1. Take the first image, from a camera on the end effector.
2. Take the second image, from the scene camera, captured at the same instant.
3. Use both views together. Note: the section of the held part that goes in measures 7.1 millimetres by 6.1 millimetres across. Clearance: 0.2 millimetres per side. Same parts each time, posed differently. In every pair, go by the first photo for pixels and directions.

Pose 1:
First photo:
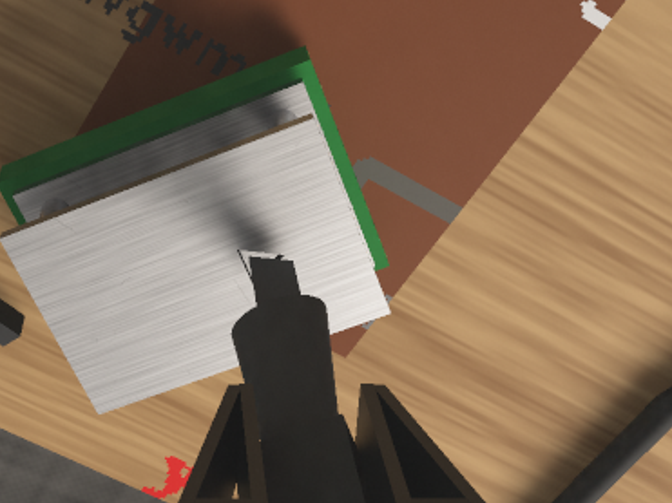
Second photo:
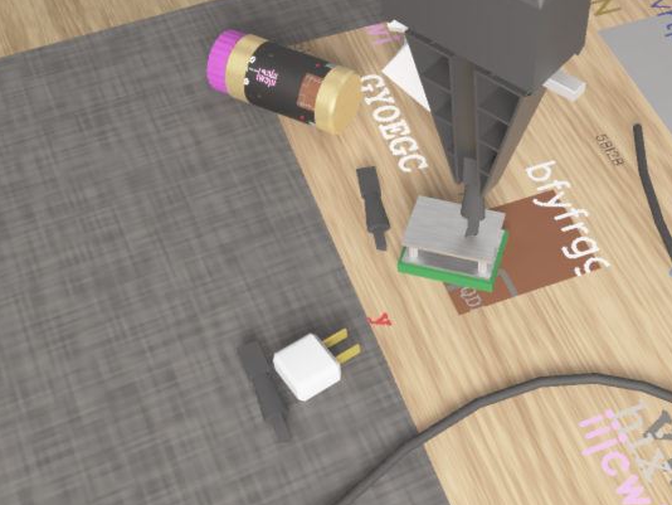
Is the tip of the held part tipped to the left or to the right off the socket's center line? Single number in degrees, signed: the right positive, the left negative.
-1
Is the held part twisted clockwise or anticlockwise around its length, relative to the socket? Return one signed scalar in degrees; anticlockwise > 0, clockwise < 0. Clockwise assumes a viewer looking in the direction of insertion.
0
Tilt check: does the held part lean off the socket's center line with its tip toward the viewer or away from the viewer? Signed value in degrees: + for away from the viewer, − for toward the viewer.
0
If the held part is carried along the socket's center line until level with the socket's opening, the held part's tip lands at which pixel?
(267, 262)
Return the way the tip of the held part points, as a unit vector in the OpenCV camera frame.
[-0.02, -0.45, 0.89]
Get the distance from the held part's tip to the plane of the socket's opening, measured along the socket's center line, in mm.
1.9 mm

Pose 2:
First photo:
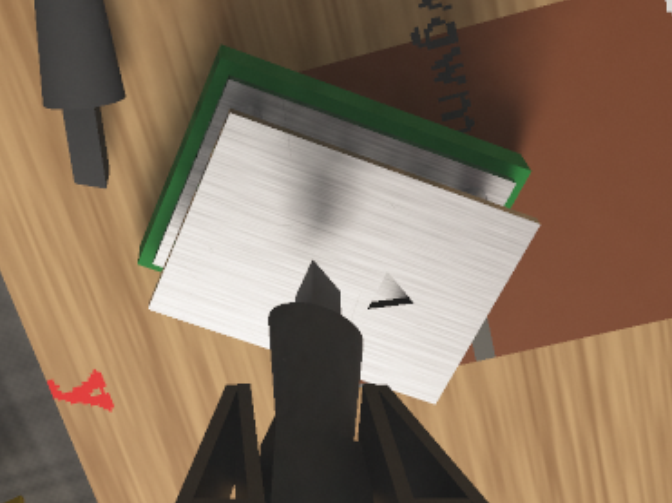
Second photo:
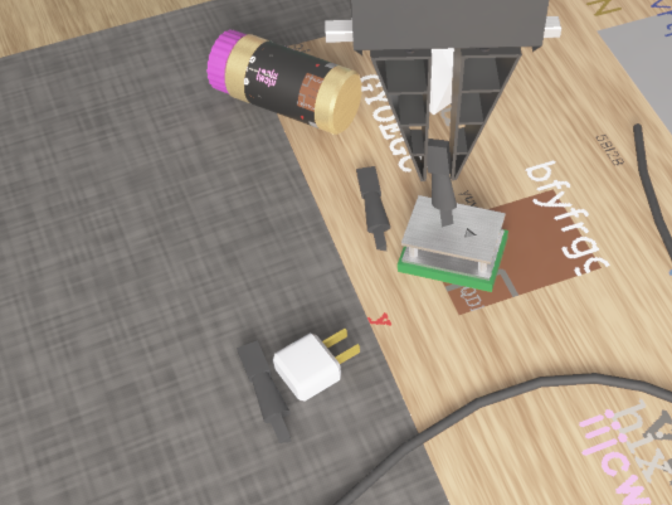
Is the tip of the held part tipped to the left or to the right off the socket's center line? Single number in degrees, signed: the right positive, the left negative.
4
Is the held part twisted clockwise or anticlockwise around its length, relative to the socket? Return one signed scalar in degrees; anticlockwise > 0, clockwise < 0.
1
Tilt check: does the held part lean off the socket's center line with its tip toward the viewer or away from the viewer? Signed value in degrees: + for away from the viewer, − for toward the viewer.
3
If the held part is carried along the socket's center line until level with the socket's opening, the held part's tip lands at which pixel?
(313, 266)
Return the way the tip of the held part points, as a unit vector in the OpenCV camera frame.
[0.12, -0.41, 0.91]
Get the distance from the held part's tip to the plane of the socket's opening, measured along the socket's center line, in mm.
4.6 mm

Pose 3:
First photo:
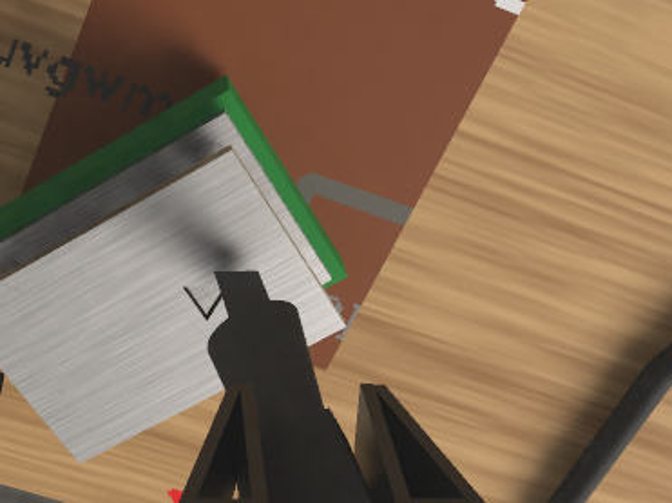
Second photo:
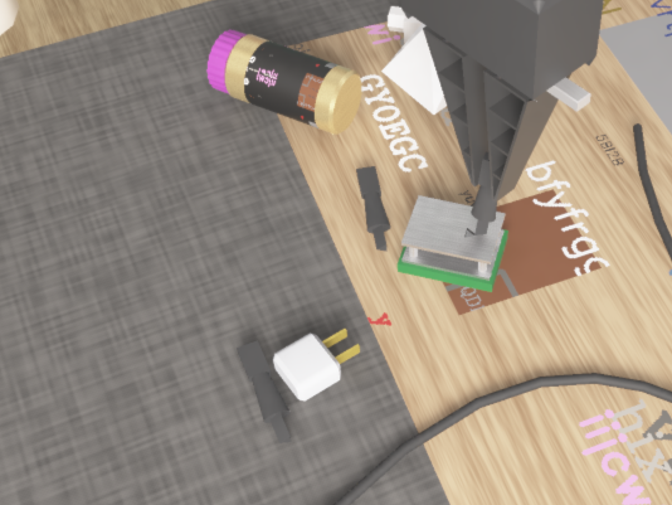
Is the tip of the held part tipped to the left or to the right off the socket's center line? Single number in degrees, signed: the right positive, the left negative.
-6
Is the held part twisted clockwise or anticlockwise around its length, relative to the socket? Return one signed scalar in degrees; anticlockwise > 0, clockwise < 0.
-4
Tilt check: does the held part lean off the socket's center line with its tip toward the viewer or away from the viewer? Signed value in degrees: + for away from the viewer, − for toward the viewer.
2
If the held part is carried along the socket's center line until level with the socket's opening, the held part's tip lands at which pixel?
(234, 276)
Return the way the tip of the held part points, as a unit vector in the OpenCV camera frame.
[-0.12, -0.40, 0.91]
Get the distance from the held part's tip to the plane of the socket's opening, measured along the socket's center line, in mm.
1.8 mm

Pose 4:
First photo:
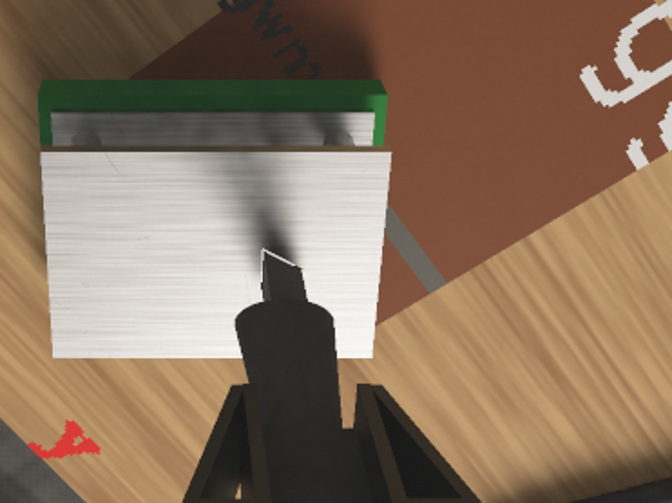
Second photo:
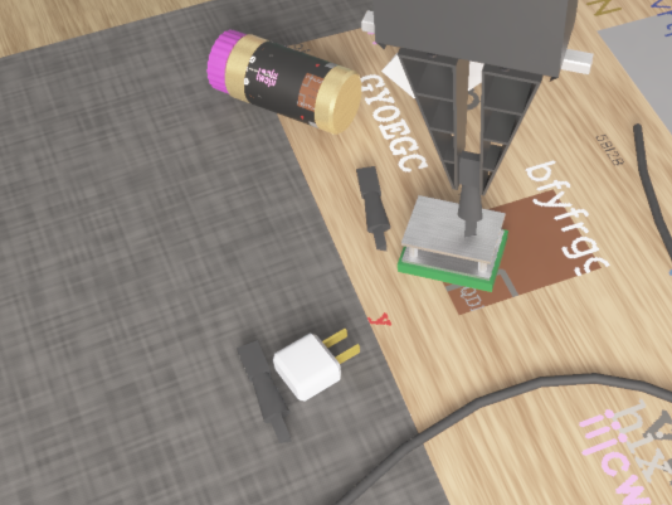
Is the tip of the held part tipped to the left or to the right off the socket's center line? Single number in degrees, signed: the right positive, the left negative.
0
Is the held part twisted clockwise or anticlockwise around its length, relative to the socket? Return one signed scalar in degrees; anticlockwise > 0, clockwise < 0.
0
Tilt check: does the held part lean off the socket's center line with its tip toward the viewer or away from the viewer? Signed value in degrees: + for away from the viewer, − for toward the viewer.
0
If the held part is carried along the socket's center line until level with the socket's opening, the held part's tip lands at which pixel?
(275, 269)
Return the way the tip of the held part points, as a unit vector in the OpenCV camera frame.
[0.00, -0.45, 0.89]
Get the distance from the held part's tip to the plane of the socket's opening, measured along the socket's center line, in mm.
0.2 mm

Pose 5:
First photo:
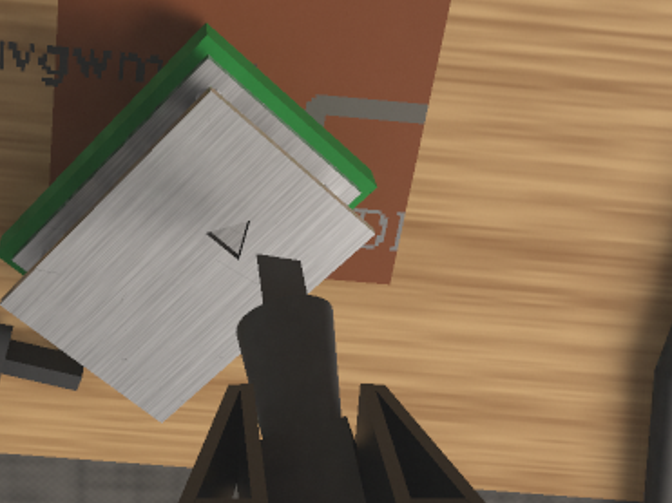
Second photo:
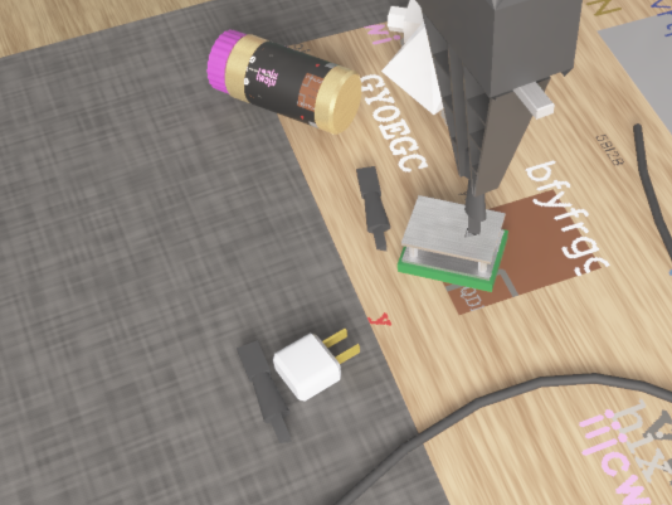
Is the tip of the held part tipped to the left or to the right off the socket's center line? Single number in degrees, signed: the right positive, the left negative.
0
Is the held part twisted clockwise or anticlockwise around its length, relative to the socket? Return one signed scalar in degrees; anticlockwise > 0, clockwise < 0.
-28
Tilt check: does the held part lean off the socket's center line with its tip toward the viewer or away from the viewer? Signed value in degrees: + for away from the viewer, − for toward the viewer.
-1
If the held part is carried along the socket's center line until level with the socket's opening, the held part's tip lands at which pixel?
(270, 239)
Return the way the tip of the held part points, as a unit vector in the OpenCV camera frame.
[0.00, -0.46, 0.89]
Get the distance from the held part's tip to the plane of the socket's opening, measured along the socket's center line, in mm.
9.3 mm
